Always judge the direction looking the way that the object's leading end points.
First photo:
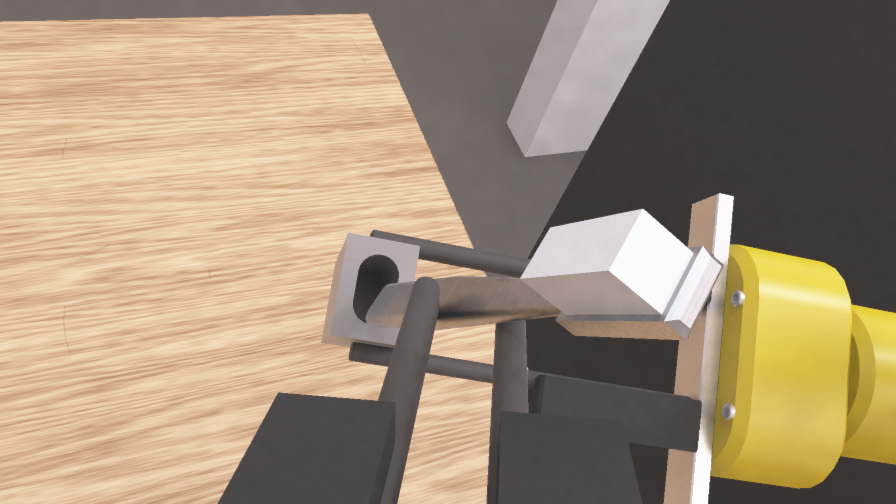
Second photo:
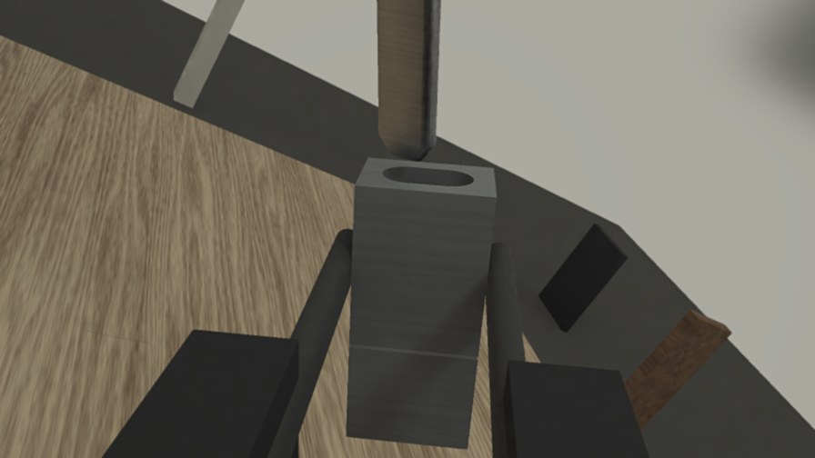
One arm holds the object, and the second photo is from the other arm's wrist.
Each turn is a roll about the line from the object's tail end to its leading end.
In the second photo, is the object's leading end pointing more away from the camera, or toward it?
away
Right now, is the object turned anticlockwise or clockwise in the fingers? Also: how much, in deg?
29.2° clockwise
